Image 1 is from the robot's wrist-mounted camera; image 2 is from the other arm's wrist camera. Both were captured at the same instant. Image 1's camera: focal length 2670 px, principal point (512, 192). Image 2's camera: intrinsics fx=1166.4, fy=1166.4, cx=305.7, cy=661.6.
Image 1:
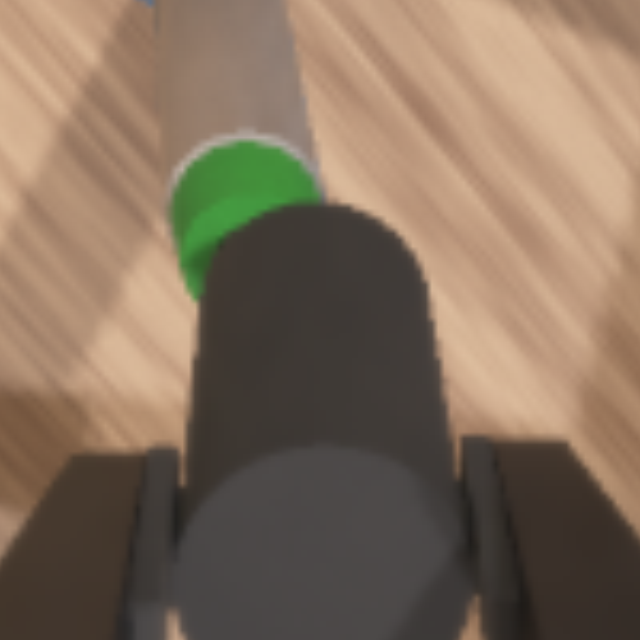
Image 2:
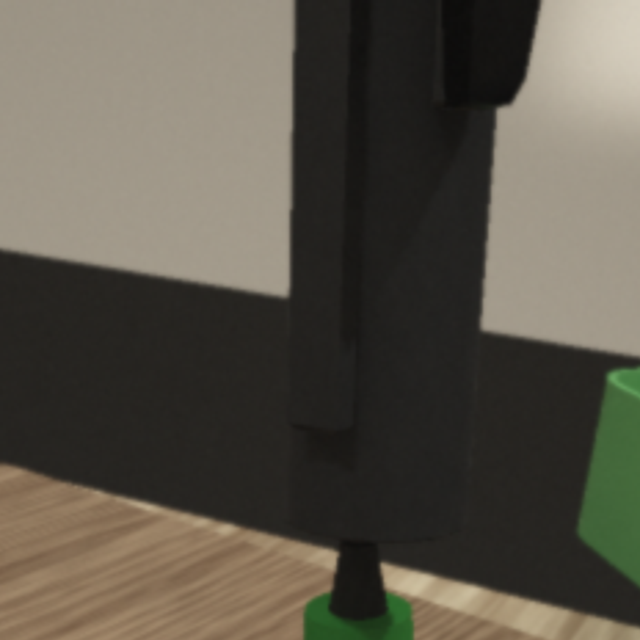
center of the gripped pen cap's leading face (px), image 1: (315, 310)
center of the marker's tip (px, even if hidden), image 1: (256, 295)
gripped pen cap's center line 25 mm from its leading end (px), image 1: (318, 430)
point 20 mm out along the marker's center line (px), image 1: (269, 401)
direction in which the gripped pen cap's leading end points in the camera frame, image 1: [-0.08, -0.28, 0.96]
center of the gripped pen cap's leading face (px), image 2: (375, 520)
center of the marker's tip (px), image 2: (358, 541)
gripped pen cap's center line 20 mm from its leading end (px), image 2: (385, 309)
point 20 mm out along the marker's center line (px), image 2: (359, 343)
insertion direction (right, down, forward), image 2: [0.02, 0.91, 0.42]
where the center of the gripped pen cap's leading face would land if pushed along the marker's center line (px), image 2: (375, 554)
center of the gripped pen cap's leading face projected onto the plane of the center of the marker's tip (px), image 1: (311, 293)
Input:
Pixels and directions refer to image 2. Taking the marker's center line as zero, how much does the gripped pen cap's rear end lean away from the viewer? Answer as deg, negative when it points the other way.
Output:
4
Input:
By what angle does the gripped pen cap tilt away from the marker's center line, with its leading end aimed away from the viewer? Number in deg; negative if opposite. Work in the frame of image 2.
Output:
-4
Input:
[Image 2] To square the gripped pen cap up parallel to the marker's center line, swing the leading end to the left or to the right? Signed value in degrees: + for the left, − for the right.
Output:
-2
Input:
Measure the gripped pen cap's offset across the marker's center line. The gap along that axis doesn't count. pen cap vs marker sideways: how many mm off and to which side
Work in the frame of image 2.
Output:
1.7 mm, right
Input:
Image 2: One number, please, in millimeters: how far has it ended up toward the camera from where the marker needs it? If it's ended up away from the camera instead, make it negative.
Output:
+4.0 mm
